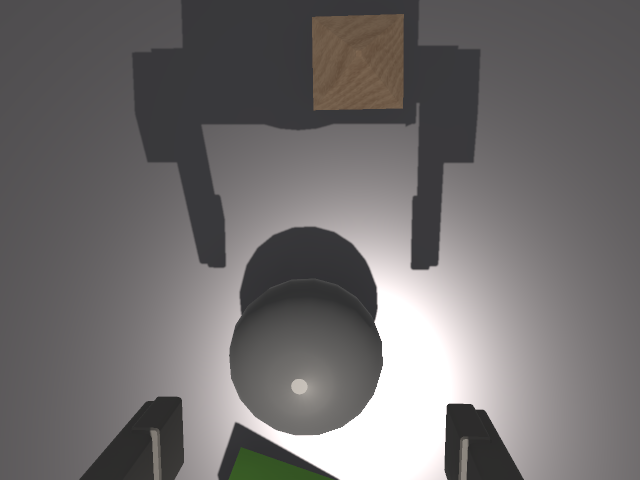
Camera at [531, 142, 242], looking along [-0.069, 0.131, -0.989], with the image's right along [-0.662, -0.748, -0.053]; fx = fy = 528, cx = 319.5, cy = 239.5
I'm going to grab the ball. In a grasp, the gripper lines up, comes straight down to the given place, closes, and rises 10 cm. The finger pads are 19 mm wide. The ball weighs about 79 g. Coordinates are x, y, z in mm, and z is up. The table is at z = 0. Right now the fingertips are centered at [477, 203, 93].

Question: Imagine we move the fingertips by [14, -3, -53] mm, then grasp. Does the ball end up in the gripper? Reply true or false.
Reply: true

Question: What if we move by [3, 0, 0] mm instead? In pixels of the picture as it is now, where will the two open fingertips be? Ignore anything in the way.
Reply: [176, 423] and [438, 430]

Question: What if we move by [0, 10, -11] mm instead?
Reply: [173, 431] and [415, 438]

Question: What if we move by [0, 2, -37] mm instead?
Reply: [210, 384] and [422, 389]

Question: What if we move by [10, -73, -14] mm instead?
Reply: [341, 244] and [601, 247]
